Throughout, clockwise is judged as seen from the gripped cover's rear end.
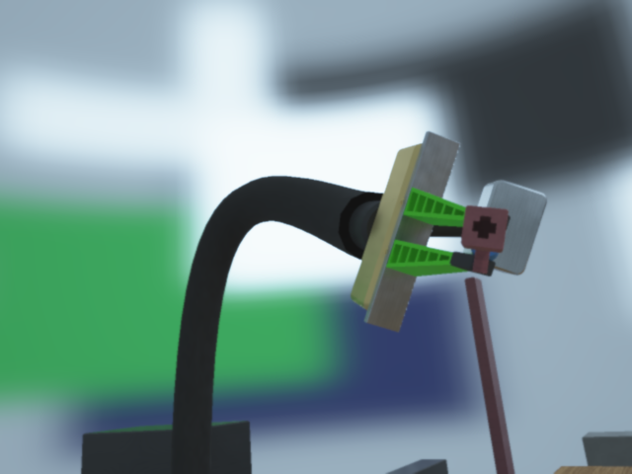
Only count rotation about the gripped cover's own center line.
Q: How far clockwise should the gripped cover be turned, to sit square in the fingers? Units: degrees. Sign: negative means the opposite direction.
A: -10
